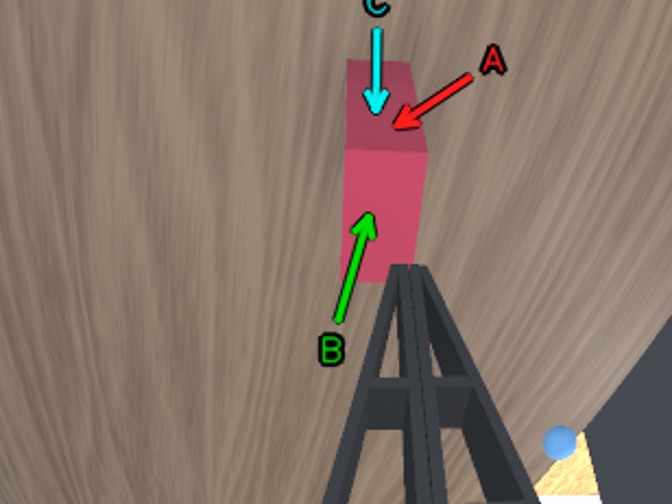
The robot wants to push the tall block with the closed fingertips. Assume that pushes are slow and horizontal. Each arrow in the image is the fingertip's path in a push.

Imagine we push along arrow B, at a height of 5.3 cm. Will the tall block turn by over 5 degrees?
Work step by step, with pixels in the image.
The push goes from (338, 319) to (368, 216).
In the image, it goes mostly up.
The center of mass is at (377, 164). Projected to the push's height, it's at (378, 184).
The push's line passes through the center of mass.
Pushing up, through the center of mass, slides it with almost no turn.
Answer: No
